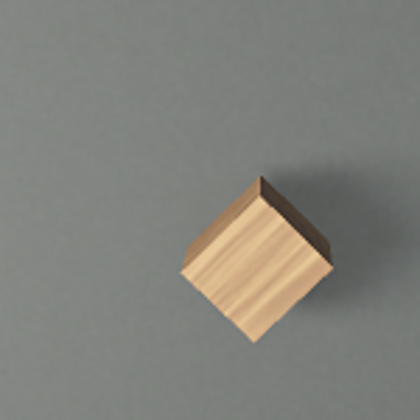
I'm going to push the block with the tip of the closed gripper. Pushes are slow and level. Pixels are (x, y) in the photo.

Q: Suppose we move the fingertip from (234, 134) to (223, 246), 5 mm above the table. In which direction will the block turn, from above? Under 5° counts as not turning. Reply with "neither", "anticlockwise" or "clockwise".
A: anticlockwise
